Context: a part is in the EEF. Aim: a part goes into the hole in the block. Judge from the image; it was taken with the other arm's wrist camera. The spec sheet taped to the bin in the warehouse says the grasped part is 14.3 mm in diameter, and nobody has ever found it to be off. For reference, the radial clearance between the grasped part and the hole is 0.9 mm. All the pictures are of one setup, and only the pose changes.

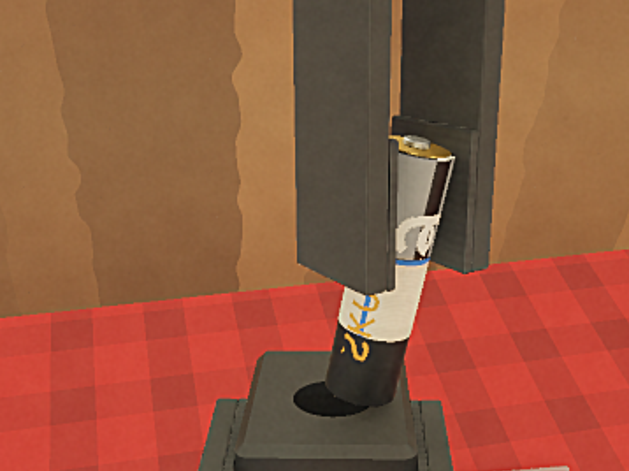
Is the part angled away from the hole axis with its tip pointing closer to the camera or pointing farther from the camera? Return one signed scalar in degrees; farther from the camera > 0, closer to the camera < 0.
3
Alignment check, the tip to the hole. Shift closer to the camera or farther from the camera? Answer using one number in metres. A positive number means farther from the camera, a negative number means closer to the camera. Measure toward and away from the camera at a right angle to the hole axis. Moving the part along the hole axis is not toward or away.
-0.0011
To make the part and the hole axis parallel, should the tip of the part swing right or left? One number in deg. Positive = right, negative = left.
11

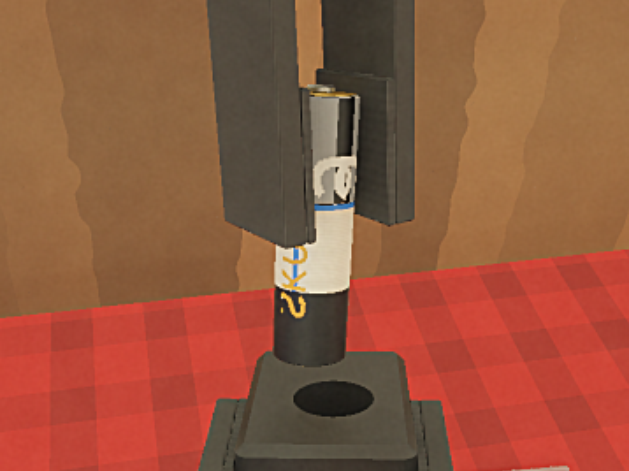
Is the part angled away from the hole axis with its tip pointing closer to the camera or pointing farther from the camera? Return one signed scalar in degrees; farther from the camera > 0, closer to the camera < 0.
-4
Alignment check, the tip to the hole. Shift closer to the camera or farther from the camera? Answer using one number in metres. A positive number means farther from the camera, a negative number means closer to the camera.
0.0001
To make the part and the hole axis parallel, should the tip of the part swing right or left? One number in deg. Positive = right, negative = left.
3

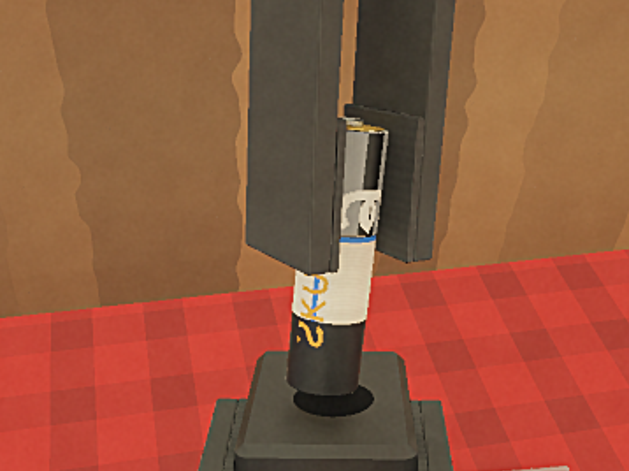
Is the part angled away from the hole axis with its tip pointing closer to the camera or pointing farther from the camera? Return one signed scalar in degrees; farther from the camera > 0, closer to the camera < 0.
-4
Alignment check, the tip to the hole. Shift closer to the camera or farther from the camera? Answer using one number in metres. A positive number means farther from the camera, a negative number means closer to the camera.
0.0015
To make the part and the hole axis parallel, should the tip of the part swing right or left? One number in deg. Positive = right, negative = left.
6

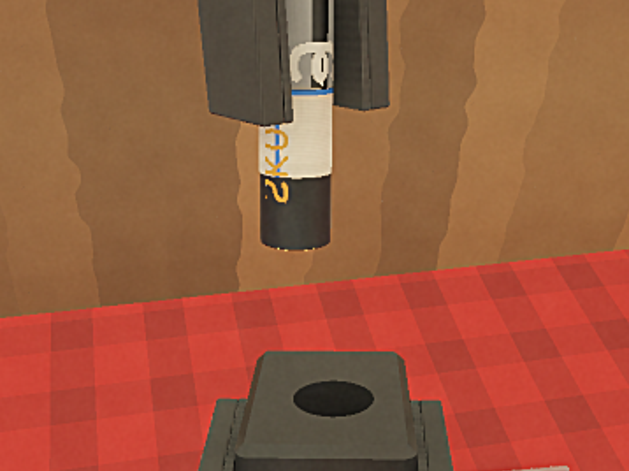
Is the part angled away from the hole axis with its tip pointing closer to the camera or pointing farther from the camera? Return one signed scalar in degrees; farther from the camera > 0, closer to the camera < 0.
-1
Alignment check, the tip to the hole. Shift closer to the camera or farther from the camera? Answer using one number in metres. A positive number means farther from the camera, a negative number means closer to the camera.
-0.0146
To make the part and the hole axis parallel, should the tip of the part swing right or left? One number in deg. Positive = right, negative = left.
1

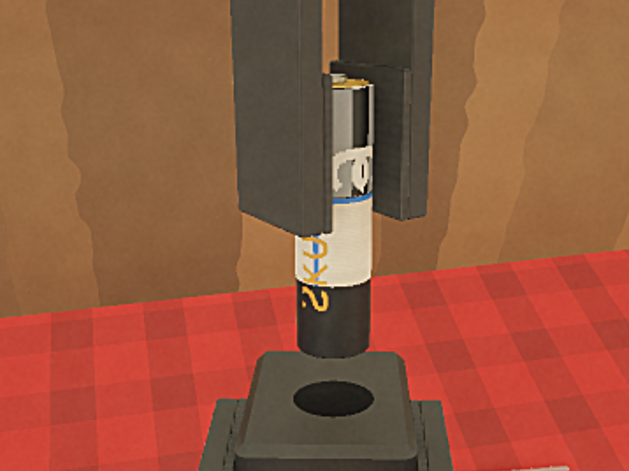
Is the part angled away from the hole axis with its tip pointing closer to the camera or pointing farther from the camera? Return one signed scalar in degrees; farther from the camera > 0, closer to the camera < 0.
0
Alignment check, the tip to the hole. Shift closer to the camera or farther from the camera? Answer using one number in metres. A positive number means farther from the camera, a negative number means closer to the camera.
0.0000
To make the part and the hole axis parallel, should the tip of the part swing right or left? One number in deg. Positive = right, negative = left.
0
